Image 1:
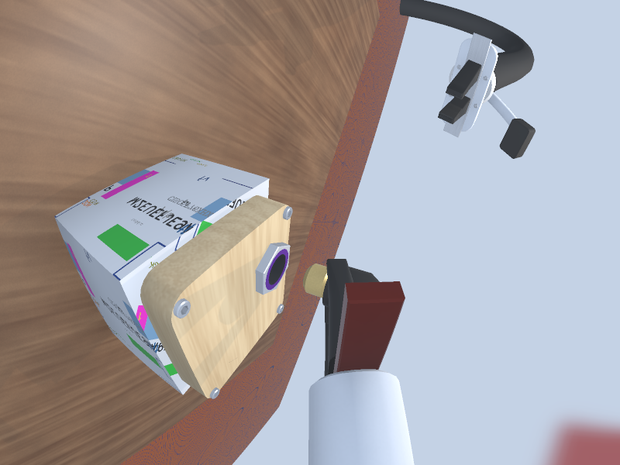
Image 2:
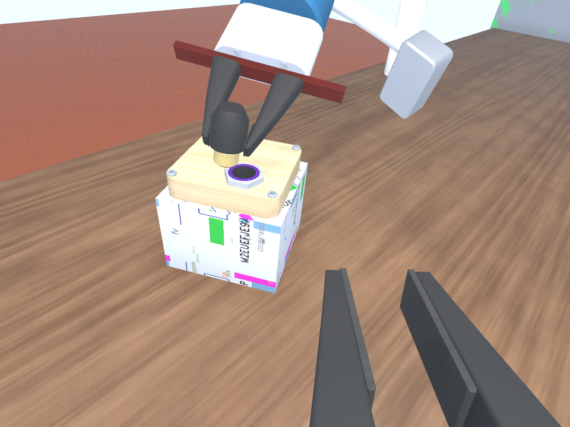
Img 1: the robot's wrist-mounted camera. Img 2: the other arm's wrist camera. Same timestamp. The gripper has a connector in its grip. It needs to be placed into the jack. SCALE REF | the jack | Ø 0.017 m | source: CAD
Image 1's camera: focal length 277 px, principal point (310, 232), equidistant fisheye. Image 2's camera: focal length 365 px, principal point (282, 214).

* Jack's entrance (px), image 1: (277, 269)
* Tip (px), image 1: (307, 276)
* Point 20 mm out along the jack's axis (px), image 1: (312, 284)
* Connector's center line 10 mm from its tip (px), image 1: (324, 282)
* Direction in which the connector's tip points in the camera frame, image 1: [-0.90, -0.24, 0.36]
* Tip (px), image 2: (225, 163)
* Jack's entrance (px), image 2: (244, 172)
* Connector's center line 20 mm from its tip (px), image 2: (228, 136)
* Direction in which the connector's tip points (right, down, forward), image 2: [-0.19, 0.76, 0.62]
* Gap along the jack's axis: 12.3 mm
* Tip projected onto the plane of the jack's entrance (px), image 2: (226, 178)
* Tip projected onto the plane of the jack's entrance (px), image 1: (287, 268)
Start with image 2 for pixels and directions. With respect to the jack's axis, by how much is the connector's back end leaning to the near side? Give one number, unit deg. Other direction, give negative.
2
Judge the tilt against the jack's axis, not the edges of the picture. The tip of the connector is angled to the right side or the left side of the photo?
It is angled to the left side.
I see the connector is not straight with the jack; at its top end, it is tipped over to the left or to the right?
It is tipped to the right.
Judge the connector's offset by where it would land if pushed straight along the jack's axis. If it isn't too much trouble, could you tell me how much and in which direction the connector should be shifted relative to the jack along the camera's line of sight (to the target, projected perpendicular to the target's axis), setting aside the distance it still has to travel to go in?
8.4 mm away from the camera
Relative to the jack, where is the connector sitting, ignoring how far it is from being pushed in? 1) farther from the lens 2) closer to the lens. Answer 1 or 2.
2
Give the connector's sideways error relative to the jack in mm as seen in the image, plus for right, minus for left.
-12.5 mm
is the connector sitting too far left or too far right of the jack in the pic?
too far left
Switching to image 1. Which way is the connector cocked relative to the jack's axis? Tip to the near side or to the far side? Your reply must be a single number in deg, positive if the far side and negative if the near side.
5
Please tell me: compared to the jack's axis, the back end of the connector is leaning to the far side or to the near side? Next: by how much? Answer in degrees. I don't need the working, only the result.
5 deg to the near side
